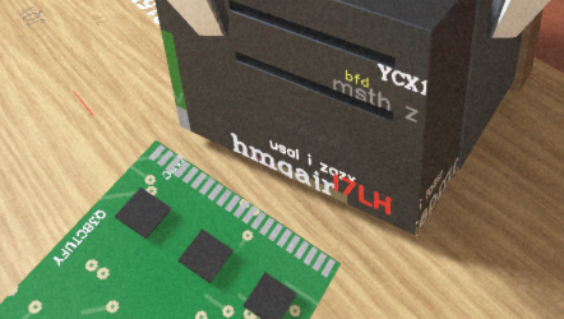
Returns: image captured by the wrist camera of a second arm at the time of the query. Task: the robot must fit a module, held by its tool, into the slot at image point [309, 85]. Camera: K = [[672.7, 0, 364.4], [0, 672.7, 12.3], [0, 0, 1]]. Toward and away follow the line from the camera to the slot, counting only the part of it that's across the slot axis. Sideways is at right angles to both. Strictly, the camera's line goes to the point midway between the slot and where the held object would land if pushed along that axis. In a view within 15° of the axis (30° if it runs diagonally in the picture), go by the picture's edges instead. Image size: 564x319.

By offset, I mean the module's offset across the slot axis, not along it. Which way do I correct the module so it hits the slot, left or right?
left

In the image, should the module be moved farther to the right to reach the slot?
No

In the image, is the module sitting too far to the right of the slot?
Yes

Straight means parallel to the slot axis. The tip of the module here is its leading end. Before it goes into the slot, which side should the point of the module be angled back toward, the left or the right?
It should be angled back toward the right.

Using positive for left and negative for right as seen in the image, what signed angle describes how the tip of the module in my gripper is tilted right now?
5.3°

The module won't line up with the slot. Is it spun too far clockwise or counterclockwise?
It's spun 21.2° too far clockwise.

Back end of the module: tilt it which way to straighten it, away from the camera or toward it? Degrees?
Toward the camera, 2.2°
